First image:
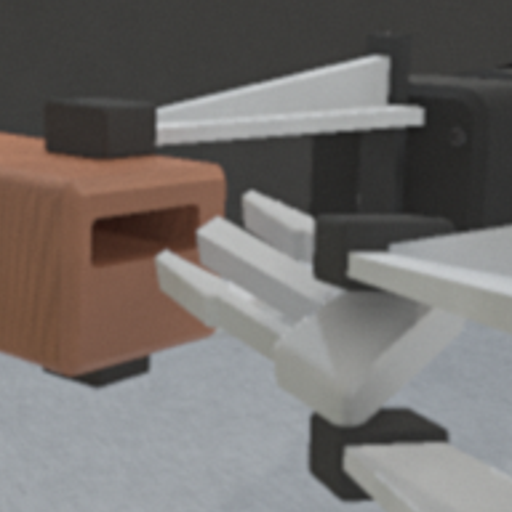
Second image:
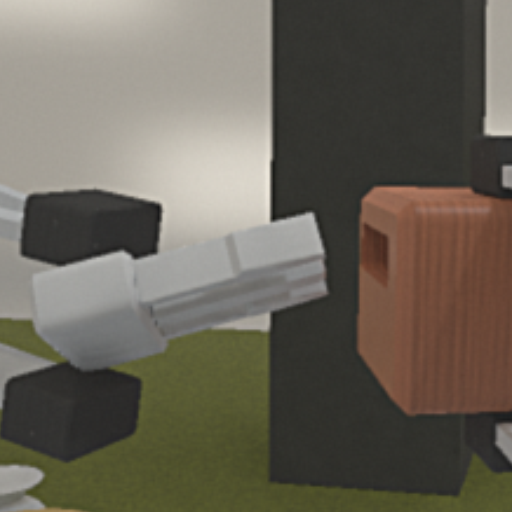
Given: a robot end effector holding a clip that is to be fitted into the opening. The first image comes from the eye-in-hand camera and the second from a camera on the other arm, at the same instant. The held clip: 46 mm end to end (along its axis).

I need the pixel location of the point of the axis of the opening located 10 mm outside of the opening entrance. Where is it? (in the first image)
(188,243)
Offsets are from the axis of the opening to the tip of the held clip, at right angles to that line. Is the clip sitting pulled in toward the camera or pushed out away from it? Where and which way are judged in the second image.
Pulled in toward the camera, 5 mm.
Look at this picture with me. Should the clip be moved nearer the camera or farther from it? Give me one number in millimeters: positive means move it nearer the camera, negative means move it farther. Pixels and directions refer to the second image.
-5 mm
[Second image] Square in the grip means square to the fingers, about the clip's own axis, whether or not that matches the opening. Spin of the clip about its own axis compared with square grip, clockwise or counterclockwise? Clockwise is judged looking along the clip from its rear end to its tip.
counterclockwise
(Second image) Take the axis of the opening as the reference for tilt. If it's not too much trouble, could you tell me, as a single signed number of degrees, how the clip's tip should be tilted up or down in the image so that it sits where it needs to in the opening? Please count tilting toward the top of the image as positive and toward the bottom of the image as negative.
-15°
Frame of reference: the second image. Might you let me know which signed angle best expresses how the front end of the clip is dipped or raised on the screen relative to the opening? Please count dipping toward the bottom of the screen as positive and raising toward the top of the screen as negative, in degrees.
-15°
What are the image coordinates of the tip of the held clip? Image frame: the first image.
(207,239)
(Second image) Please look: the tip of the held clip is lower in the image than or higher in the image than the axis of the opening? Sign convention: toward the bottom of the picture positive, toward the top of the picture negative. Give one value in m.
0.000
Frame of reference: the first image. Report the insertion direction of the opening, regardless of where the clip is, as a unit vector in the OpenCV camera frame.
[-0.77, -0.12, 0.63]
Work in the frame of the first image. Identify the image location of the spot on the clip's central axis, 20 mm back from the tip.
(289,287)
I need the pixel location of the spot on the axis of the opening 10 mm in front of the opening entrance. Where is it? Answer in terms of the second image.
(319,253)
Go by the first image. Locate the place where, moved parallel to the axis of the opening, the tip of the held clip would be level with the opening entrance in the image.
(165,230)
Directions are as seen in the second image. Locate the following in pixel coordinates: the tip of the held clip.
(320,255)
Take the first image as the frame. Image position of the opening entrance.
(147,234)
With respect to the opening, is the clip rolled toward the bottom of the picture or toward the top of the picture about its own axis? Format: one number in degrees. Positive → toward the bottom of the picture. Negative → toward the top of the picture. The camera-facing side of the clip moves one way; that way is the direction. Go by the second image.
-27
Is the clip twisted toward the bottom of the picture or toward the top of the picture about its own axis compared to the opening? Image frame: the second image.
up
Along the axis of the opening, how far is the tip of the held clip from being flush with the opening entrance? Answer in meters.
0.010 m
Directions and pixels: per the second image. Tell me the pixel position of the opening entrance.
(374,253)
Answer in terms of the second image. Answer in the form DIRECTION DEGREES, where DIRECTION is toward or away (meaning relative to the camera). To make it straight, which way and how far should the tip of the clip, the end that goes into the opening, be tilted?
away 3
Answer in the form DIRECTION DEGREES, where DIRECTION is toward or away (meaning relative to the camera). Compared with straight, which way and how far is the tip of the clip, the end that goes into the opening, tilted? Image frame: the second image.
toward 3
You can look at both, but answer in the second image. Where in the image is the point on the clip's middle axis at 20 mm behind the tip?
(207,286)
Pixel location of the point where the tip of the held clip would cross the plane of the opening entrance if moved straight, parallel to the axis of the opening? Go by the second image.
(378,255)
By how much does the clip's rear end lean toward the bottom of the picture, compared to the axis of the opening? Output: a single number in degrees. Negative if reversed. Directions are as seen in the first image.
15
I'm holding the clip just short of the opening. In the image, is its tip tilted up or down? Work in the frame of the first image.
Up
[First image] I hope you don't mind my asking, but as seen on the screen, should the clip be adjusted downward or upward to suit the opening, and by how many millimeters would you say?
Downward, 1 mm
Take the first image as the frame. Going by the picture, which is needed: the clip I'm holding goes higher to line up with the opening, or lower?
lower
